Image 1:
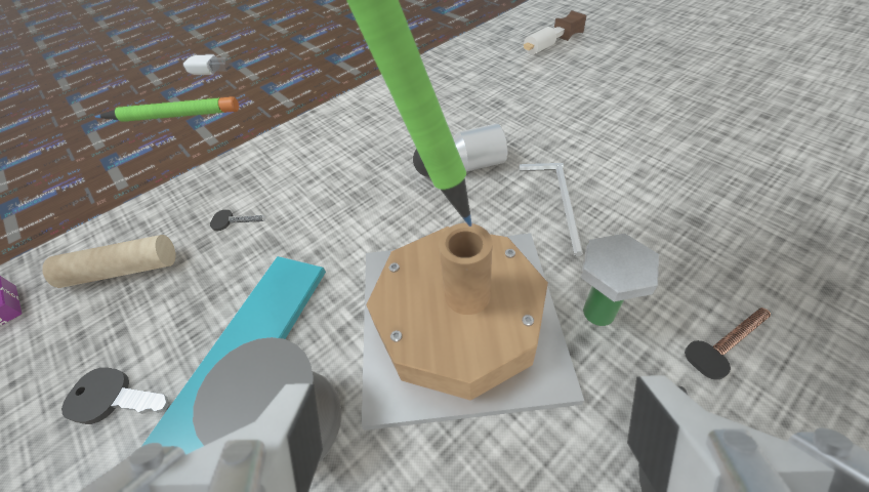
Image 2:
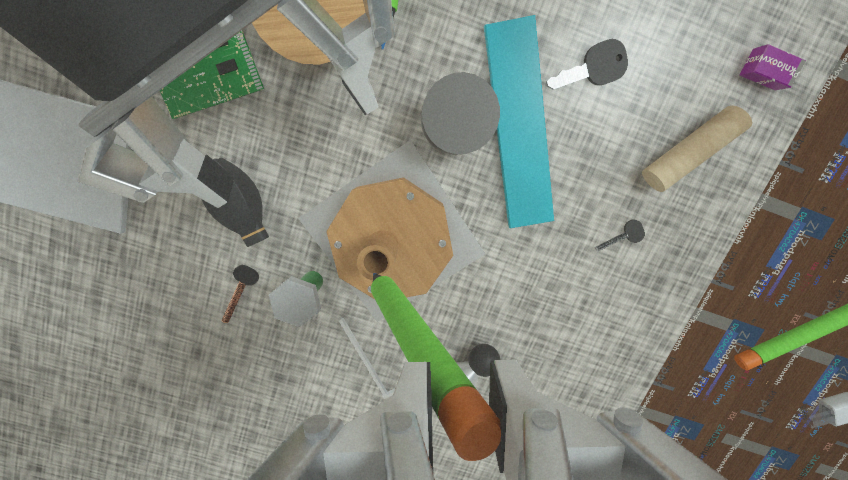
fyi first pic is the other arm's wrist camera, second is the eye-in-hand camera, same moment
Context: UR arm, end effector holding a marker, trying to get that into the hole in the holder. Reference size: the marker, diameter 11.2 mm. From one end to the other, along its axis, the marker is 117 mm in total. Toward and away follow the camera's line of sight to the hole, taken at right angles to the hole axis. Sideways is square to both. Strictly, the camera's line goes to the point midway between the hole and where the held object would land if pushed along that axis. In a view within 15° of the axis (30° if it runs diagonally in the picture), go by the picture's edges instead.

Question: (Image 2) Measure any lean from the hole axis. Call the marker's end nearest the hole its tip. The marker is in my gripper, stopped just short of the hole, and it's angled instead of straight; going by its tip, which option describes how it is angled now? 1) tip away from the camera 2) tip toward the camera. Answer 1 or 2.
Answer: 1
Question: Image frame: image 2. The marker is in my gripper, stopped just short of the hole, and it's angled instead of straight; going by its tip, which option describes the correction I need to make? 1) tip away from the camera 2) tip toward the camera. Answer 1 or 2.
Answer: 2
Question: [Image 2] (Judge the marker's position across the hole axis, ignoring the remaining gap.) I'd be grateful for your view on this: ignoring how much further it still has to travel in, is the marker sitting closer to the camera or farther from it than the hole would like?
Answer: farther
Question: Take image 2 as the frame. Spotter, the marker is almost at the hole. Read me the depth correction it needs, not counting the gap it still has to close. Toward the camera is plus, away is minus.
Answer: +3.9 mm
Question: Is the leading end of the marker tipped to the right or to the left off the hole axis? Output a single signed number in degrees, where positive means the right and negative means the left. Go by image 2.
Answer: -16
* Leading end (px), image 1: (470, 225)
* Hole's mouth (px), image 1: (465, 242)
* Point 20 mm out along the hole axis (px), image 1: (463, 202)
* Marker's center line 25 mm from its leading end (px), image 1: (445, 168)
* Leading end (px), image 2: (374, 273)
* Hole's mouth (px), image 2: (375, 263)
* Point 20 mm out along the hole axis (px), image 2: (369, 276)
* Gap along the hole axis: 4.9 mm
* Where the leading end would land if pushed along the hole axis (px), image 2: (375, 270)
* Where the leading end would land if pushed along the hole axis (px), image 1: (470, 234)
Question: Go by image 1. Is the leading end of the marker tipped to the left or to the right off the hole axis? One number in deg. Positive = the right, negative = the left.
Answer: 17
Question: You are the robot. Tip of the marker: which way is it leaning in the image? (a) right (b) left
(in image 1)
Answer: a
